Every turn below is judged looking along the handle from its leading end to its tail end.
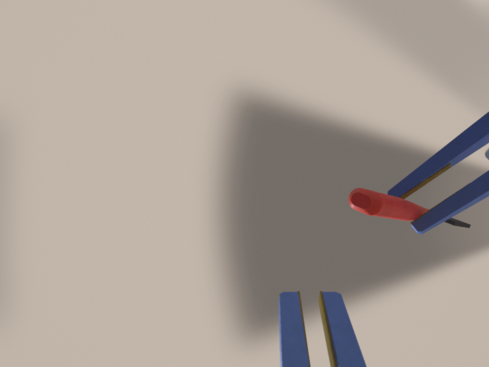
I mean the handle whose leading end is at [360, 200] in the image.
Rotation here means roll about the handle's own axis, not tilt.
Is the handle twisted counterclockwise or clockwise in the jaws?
Counterclockwise
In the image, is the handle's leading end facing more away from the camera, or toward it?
Toward
